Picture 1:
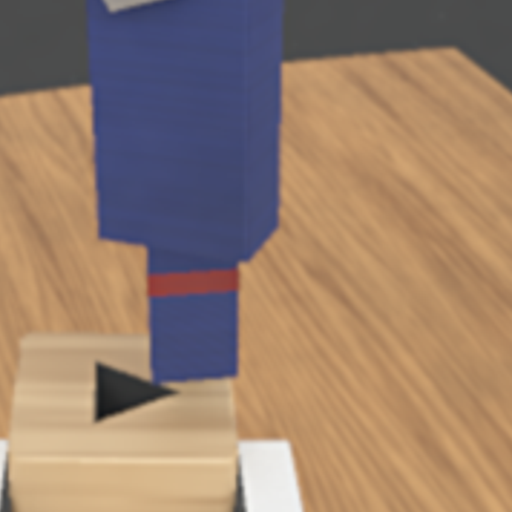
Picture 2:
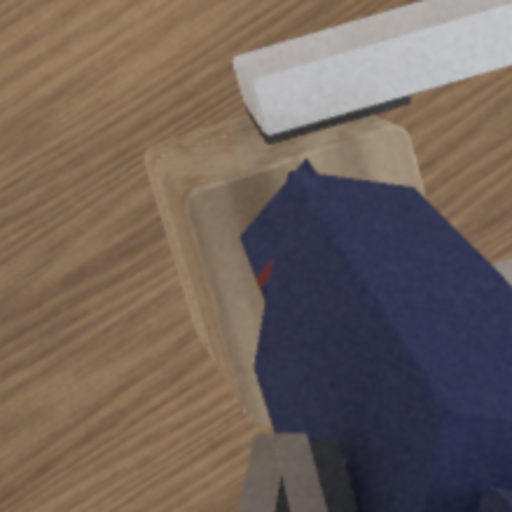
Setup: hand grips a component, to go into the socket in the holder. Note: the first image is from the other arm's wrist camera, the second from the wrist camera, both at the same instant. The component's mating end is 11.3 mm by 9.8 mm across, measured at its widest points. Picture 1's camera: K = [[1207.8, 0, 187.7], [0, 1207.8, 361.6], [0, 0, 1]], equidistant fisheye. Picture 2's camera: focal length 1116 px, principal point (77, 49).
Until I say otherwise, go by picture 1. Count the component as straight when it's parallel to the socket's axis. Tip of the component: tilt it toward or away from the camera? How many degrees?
Away, 7°

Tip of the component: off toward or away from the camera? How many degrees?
Toward, 7°

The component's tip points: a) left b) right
b

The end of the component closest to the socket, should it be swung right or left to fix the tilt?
It should be swung left.

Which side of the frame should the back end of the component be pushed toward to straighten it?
Right

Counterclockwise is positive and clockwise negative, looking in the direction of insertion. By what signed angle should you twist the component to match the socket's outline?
+25°

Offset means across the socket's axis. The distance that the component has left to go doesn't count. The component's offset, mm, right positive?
8.7 mm

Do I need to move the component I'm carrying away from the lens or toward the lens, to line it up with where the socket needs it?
I need to move it toward the lens.

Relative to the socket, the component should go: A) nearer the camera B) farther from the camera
A

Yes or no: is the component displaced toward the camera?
No
